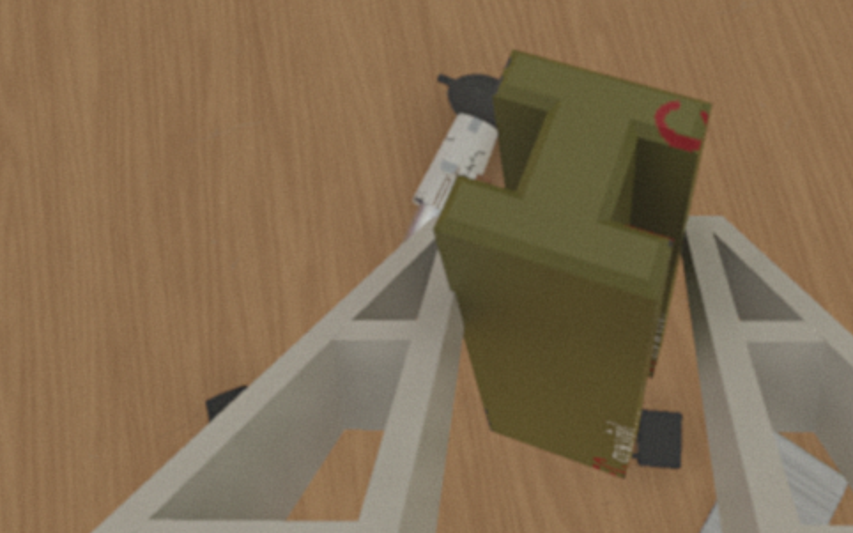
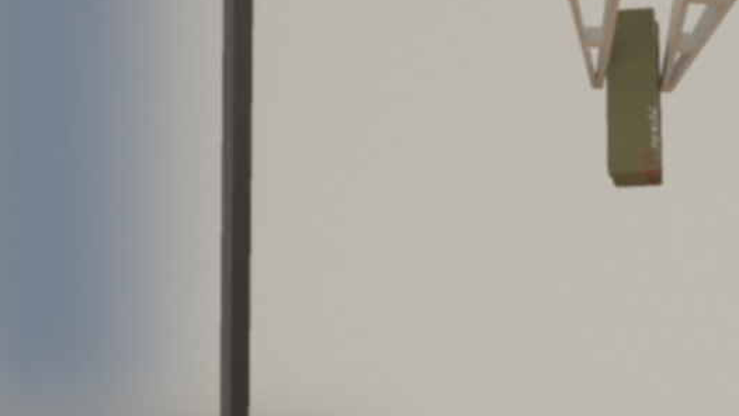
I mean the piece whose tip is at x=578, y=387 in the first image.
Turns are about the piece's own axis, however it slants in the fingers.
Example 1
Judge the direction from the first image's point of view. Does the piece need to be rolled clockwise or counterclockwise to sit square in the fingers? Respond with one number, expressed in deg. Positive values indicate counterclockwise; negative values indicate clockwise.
18
